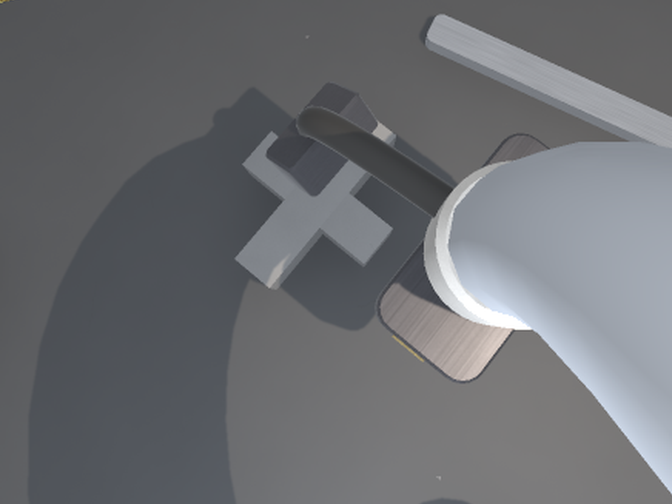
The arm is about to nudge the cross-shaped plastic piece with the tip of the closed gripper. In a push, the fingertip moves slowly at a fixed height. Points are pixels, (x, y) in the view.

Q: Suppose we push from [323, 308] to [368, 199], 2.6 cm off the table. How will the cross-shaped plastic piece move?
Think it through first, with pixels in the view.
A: In the view, it goes mostly up.
The center of mass is at [318, 200].
The push's line passes right of the center of mass.
Pushing up, right of the center of mass, turns it counterclockwise.
Answer: It slides, and turns counterclockwise by about 35° (seen from above).
